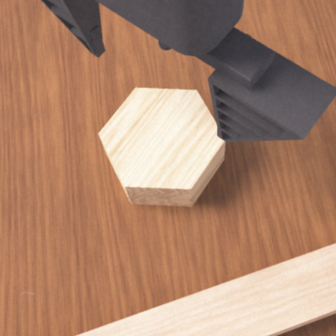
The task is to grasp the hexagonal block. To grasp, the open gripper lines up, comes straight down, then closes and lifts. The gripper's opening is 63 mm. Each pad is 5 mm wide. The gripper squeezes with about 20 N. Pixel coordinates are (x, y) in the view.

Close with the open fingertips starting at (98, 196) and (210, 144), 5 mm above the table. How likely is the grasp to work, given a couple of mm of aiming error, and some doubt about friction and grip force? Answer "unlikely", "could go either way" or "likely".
unlikely
